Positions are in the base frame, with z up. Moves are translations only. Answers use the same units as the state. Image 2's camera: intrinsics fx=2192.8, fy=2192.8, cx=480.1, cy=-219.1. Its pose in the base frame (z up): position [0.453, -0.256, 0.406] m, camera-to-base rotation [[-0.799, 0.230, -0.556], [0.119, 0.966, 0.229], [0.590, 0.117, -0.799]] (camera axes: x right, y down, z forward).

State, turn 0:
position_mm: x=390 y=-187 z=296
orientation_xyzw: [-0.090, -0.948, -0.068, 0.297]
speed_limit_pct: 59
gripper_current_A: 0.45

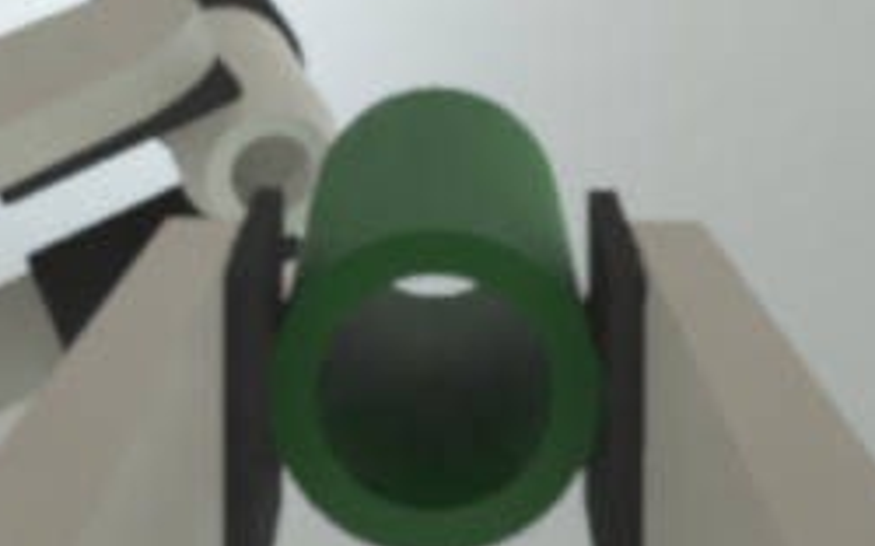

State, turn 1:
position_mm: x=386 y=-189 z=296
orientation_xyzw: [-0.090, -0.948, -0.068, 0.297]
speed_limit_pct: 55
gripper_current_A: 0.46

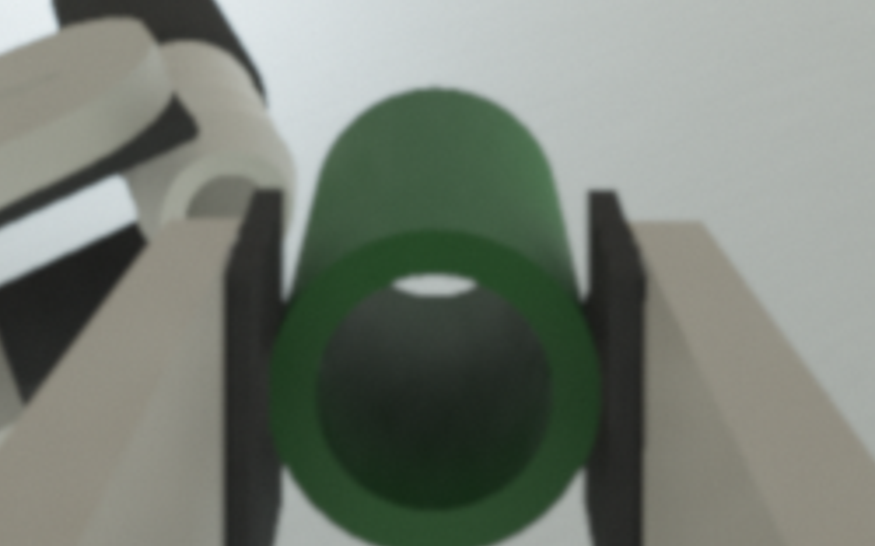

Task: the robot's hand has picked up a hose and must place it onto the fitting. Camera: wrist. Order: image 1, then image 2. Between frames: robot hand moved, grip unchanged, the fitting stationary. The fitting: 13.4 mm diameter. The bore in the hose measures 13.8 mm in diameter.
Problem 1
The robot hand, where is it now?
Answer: x=386 y=-189 z=296
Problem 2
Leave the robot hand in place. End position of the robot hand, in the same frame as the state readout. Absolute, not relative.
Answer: x=386 y=-189 z=296
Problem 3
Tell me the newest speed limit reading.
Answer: 55%
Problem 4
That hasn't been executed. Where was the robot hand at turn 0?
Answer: x=390 y=-187 z=296
